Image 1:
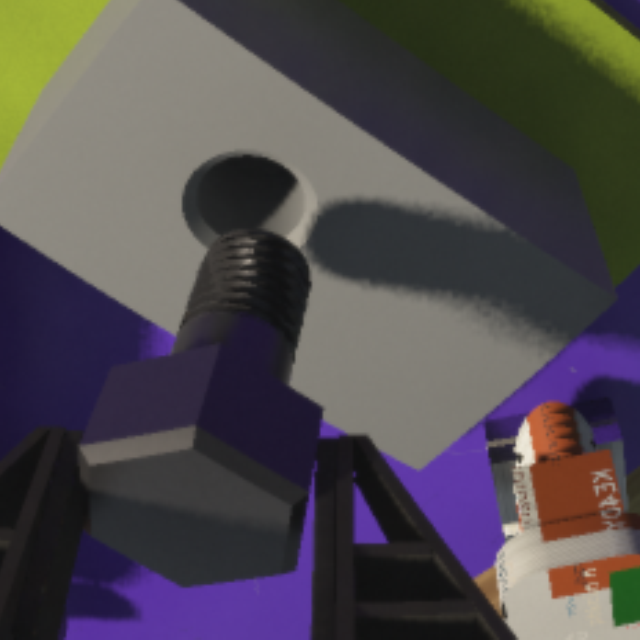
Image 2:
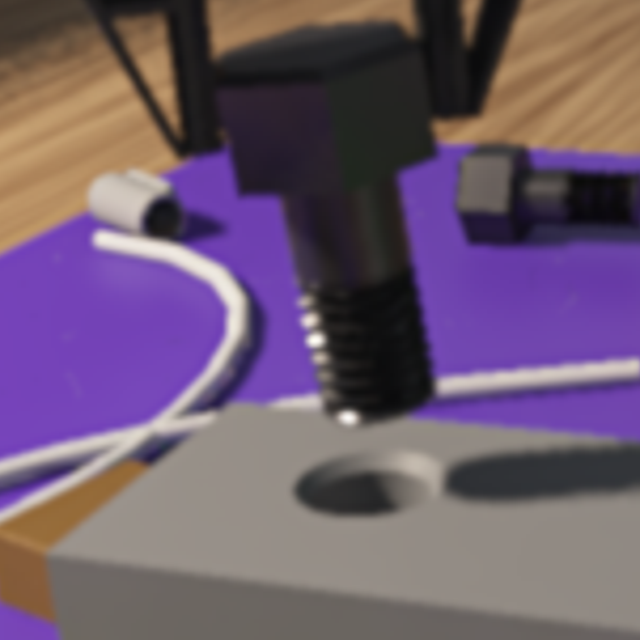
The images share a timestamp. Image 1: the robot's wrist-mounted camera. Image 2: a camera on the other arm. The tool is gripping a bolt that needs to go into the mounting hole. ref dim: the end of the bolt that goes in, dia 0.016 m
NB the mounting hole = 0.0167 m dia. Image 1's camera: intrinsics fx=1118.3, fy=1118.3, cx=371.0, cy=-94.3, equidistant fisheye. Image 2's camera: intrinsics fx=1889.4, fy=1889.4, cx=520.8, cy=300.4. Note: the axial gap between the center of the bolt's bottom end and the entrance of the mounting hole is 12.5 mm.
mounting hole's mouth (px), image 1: [249, 208]
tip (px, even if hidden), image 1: [257, 270]
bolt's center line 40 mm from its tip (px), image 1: [201, 471]
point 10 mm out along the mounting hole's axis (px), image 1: [244, 246]
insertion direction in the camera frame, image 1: [-0.02, -0.31, 0.95]
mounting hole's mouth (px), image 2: [370, 483]
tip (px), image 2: [380, 400]
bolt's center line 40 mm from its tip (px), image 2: [323, 109]
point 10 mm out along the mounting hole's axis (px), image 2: [363, 414]
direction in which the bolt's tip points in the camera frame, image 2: [0.15, 0.92, 0.36]
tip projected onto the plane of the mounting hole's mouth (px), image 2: [388, 487]
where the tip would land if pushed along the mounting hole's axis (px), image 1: [263, 221]

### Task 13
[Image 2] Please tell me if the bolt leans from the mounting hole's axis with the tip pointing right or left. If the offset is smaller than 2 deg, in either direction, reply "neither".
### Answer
right

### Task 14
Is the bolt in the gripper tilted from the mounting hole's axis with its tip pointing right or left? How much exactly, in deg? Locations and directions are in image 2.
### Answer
right, 5 deg

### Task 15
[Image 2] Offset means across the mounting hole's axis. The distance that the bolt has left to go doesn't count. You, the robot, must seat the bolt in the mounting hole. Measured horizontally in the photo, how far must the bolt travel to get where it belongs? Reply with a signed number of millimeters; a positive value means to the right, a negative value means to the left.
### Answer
-2.4 mm

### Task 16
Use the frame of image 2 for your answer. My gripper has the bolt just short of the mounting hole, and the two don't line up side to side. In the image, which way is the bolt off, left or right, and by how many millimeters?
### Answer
Right, 2.4 mm

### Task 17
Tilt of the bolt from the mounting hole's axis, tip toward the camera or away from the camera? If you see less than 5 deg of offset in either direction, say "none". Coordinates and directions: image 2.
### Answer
none

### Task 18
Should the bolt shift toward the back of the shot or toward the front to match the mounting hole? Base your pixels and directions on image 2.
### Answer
Toward the back

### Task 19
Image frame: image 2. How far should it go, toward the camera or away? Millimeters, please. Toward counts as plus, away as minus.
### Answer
-1.9 mm

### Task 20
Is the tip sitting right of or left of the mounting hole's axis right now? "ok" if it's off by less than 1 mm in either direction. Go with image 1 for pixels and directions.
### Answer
right

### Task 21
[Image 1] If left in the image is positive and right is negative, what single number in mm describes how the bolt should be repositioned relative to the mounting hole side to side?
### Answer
+2.3 mm

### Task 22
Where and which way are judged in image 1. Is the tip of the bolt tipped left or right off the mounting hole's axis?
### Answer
right

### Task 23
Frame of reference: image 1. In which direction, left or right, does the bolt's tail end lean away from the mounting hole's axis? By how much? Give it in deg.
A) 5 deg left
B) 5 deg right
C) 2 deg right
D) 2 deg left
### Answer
A
